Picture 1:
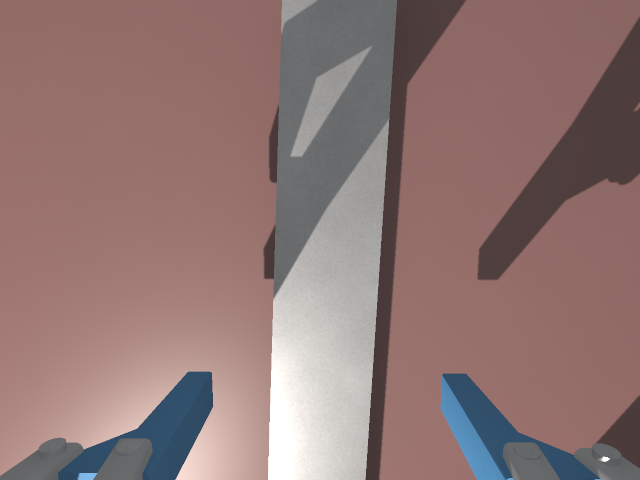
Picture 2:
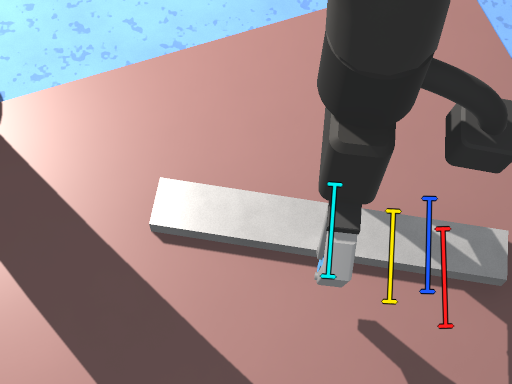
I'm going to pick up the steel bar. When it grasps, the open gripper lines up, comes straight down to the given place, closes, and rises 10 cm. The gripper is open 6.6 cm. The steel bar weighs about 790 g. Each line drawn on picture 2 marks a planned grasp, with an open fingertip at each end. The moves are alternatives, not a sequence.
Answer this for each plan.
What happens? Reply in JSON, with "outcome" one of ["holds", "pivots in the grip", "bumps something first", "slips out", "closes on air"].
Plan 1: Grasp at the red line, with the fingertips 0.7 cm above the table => {"outcome": "bumps something first"}
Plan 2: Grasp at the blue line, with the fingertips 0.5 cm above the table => {"outcome": "pivots in the grip"}
